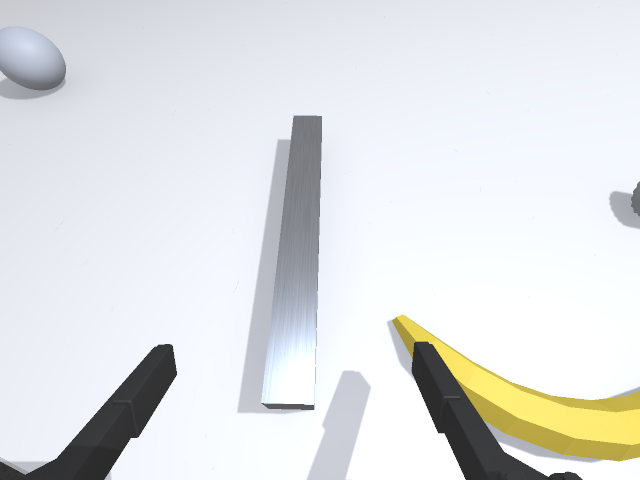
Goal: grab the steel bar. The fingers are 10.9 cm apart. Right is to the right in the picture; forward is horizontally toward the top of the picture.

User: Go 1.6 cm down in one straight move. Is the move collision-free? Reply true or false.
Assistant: true
